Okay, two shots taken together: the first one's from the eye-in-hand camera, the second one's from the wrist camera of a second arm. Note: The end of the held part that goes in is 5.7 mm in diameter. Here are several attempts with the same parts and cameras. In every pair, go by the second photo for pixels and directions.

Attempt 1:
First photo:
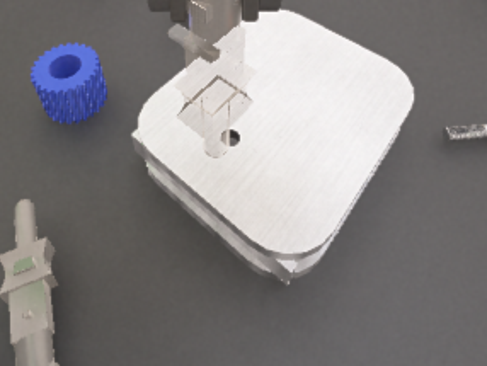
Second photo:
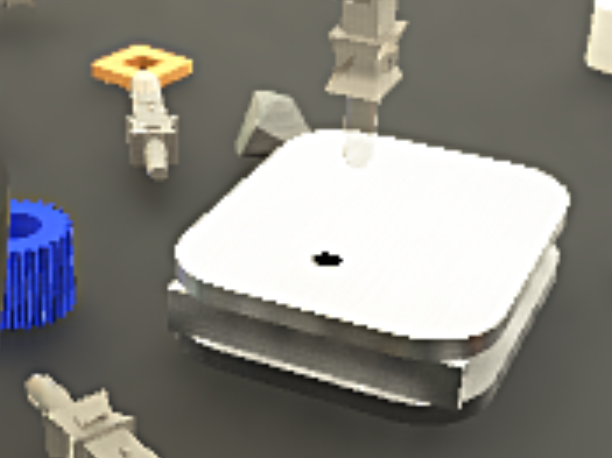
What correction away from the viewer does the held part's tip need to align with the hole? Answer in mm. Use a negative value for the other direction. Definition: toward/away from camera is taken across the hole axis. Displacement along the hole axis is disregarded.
25.3
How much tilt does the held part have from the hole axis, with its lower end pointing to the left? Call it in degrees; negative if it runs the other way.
0
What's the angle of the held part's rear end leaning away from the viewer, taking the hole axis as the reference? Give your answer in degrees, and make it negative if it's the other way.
0
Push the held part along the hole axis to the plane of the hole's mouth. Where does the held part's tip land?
(345, 324)

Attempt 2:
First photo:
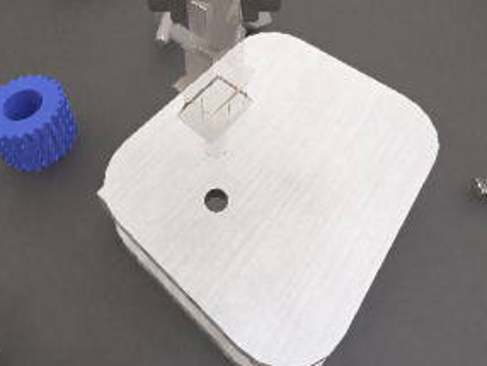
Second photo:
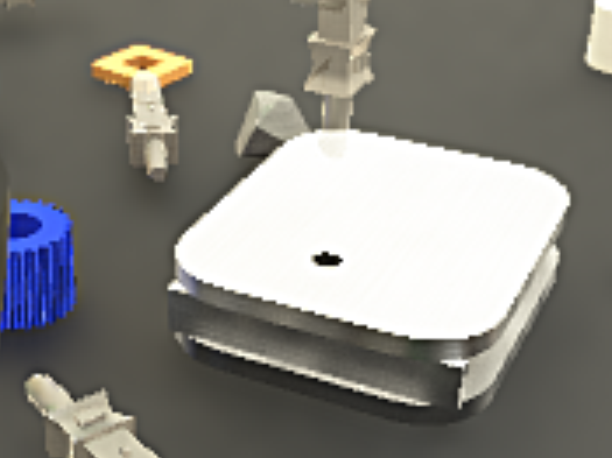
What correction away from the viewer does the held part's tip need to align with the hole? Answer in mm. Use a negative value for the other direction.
0.0
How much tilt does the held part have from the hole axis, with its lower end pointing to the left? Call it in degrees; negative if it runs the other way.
0
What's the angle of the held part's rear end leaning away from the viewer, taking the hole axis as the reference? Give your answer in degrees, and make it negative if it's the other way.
0
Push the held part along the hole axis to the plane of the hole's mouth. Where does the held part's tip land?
(326, 259)
